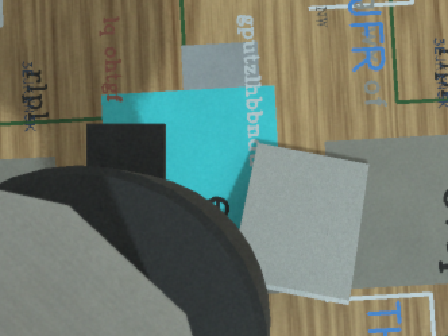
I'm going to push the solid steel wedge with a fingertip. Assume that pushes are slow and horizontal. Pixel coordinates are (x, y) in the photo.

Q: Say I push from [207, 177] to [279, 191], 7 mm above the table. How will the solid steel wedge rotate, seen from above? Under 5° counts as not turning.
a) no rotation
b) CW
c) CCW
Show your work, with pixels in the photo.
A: In the photo, it goes mostly right.
The center of mass is at [297, 238].
The push's line passes above the center of mass.
Pushing right, above the center of mass, turns it clockwise.
Answer: b
